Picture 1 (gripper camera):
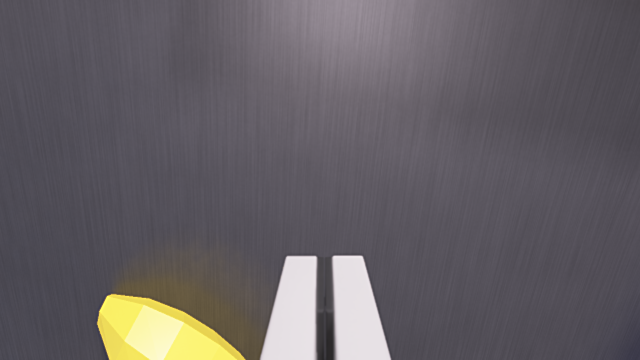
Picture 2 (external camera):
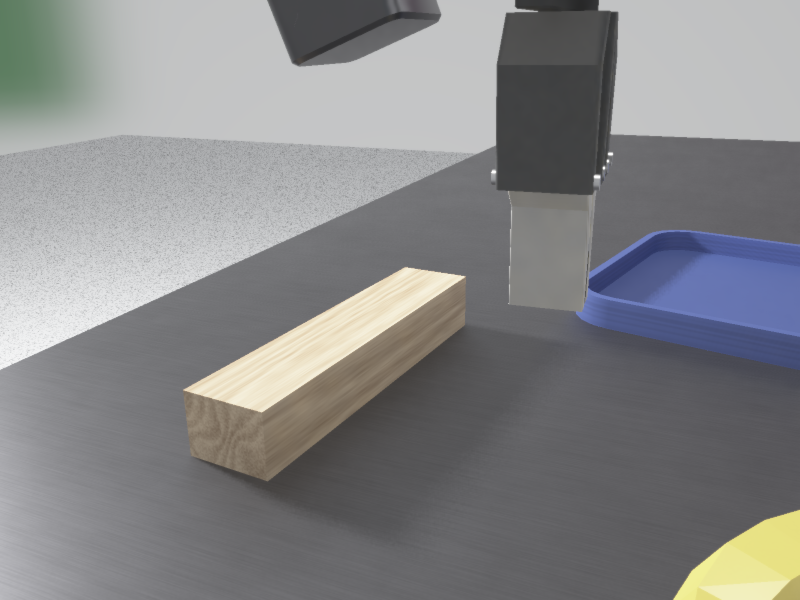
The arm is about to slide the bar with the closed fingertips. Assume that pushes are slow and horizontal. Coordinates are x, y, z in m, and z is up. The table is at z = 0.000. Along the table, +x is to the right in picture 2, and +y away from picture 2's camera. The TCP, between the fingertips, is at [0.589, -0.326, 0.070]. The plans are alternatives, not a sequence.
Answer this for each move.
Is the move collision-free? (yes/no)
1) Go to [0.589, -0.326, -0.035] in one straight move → no
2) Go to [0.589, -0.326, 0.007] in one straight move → yes
